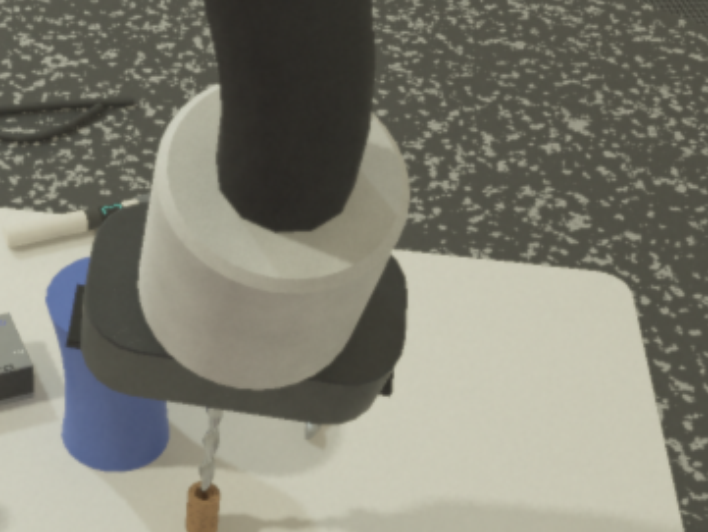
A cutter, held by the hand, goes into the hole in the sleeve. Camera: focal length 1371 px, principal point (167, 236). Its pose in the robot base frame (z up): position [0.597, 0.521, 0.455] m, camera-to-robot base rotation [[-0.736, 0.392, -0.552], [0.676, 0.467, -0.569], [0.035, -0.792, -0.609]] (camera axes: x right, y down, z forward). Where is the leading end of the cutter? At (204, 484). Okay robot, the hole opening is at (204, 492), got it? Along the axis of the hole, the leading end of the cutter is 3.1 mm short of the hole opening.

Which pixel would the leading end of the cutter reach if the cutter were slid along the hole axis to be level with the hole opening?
(204, 489)
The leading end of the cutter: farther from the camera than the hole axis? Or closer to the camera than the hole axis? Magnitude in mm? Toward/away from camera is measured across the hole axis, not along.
farther, 1.7 mm
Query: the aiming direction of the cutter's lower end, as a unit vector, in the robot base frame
[0.03, -0.03, -1.00]
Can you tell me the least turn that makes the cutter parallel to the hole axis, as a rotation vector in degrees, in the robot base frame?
[2, 2, 0]
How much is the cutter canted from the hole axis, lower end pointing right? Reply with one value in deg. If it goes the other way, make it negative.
-2.5
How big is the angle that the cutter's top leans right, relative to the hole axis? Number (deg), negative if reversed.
2.5
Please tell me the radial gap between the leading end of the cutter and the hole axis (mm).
1.7 mm
